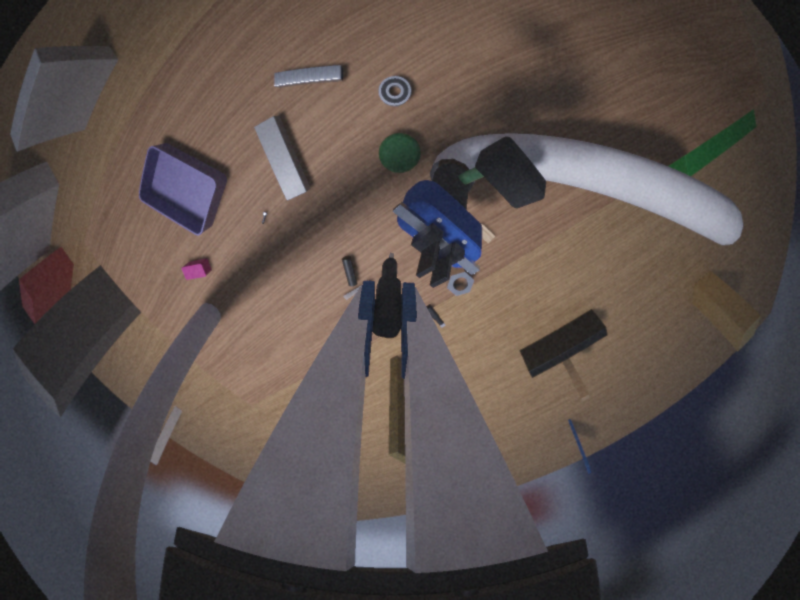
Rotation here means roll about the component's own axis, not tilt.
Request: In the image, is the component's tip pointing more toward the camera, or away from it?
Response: away
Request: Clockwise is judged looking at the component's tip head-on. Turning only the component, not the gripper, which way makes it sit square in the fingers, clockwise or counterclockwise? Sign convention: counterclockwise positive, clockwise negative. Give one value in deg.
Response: -15
